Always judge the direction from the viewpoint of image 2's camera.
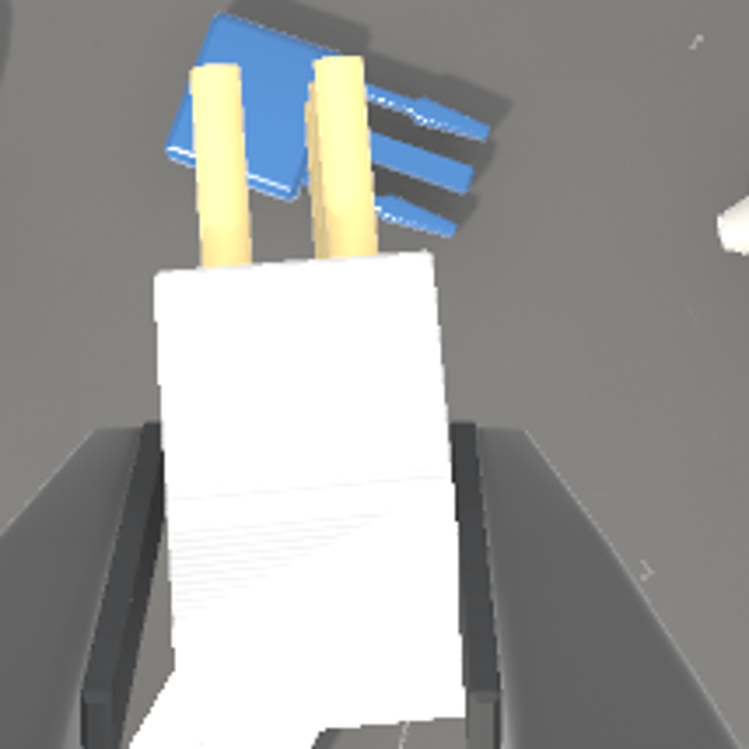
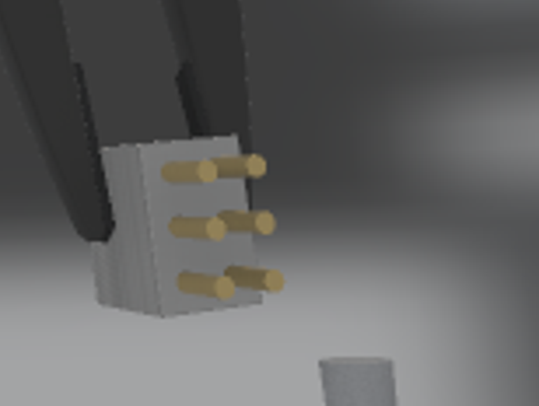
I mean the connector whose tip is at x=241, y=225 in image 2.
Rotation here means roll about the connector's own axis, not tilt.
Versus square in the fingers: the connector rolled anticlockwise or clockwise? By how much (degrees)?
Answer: anticlockwise, 4°
